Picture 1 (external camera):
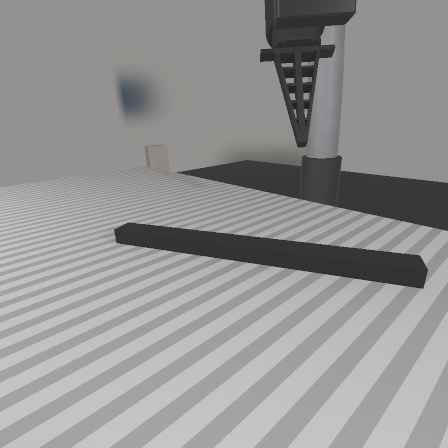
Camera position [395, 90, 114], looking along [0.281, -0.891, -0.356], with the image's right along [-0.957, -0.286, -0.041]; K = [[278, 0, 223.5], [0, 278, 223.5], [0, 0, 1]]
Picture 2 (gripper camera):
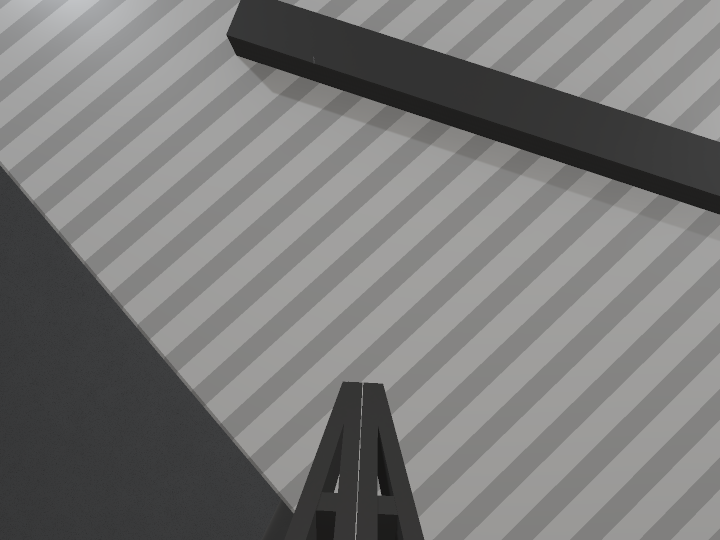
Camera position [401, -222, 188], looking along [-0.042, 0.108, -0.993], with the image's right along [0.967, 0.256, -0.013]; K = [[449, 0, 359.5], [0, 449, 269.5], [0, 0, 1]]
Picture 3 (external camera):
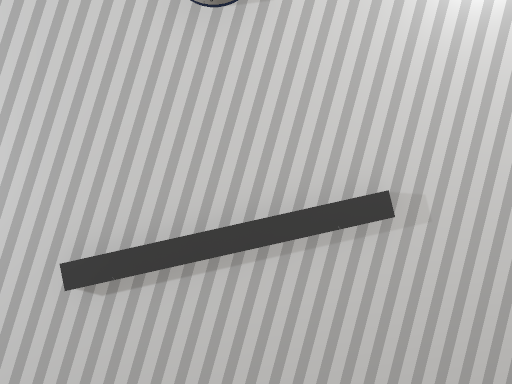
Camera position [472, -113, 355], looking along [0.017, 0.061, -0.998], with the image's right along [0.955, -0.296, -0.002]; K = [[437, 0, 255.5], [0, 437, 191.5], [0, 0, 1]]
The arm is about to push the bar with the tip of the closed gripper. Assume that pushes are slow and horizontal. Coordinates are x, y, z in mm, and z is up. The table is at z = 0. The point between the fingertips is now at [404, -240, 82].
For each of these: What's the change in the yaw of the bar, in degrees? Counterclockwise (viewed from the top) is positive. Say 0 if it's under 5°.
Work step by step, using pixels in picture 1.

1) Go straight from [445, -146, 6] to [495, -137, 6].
Center of mass: [243, 248]
Path: [249, 238] to [197, 238]
Looking along the push, its line passes 23 mm right of the center of mass.
The fingertip meets that side 75° from head-on, so it slides along it, and the force ends up near the center of mass.
Answer: 0
